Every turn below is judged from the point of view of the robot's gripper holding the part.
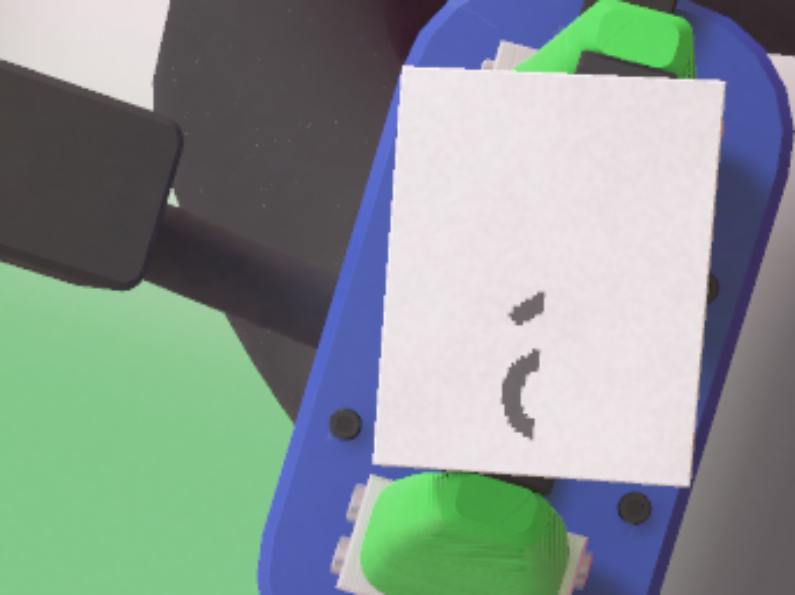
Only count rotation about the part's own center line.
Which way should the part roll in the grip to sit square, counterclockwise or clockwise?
Counterclockwise
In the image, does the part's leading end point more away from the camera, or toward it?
Toward
